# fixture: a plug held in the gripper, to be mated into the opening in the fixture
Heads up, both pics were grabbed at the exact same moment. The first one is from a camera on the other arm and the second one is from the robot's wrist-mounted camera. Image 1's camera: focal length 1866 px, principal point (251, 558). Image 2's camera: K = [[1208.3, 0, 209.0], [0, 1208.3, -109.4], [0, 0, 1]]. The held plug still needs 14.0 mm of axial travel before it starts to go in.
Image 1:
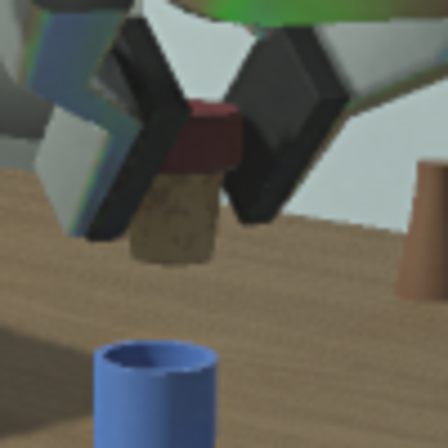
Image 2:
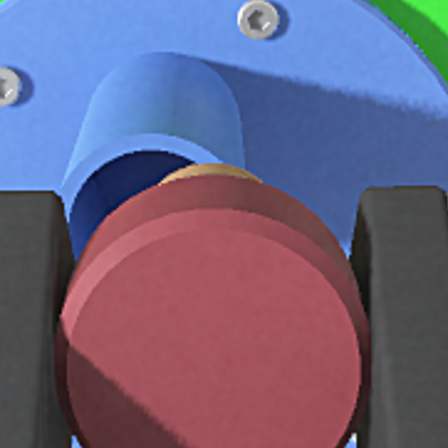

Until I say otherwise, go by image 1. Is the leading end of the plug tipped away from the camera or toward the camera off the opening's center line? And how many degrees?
0.0 deg
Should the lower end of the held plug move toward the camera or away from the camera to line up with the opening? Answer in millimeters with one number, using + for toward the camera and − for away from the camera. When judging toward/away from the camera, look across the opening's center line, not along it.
+7.3
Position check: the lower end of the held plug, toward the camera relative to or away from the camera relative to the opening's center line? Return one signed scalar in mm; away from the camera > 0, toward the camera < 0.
+7.3
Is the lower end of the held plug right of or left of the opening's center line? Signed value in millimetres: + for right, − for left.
+2.4
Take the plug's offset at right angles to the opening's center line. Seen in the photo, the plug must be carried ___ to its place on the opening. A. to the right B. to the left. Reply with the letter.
B
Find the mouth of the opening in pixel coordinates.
(155, 356)
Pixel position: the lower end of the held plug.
(171, 256)
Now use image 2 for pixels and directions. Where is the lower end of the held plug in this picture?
(211, 236)
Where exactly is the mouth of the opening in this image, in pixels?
(151, 230)
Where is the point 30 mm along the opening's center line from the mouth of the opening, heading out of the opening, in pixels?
(132, 389)
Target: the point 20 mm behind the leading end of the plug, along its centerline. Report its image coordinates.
(213, 348)
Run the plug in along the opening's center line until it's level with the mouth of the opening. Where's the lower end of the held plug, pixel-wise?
(211, 179)
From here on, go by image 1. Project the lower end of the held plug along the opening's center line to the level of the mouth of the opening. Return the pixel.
(170, 343)
